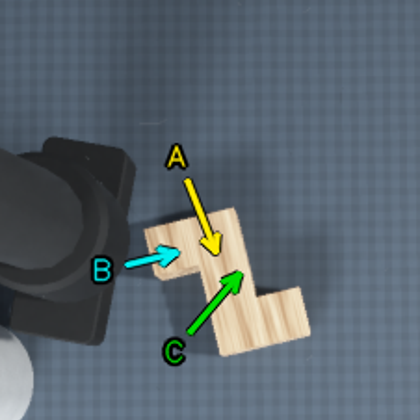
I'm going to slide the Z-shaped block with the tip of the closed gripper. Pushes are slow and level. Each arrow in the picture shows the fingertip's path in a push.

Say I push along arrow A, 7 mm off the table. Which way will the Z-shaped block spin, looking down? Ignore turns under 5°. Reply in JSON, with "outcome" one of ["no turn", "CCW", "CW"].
{"outcome": "no turn"}

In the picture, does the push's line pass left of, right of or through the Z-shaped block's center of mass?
Through it

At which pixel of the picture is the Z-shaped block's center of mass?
[229, 283]
